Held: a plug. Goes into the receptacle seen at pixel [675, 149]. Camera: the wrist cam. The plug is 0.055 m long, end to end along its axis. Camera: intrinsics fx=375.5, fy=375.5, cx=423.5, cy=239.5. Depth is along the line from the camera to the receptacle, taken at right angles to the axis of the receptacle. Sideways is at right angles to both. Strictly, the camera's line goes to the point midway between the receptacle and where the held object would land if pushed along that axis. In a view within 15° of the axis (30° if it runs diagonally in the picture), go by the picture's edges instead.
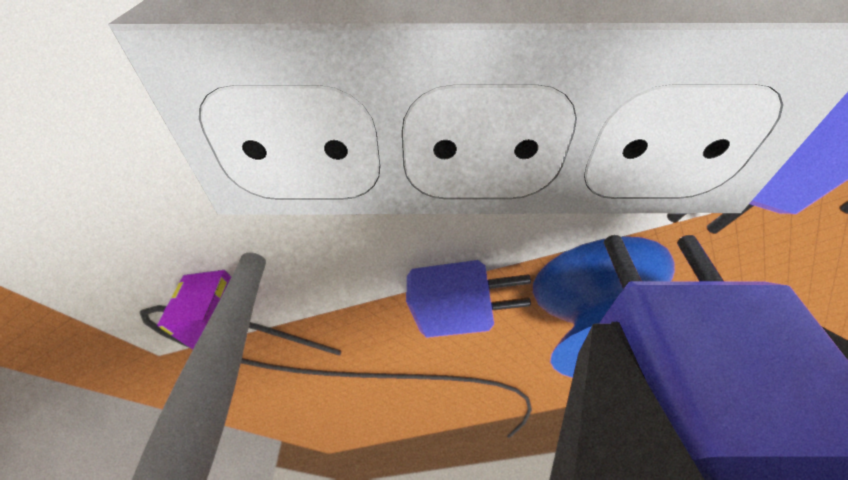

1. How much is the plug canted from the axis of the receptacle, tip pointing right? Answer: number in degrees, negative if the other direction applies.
0.1

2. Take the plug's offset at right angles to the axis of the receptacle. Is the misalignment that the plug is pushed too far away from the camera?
Yes

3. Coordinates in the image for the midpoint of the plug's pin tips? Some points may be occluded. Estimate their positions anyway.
(648,239)

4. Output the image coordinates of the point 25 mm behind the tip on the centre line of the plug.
(694,326)

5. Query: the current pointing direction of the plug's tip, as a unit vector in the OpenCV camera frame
[0.00, -0.75, 0.66]

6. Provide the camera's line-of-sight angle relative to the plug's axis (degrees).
55.1

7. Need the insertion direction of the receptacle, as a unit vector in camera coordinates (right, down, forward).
[0.00, -0.75, 0.66]

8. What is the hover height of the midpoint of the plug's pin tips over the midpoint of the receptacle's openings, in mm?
9.6

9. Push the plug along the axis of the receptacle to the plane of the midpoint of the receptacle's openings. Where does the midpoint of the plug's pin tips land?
(634,213)

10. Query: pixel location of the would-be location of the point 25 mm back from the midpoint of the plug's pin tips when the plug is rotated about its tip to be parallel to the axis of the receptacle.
(695,326)

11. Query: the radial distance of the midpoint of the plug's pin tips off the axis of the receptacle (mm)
20.9
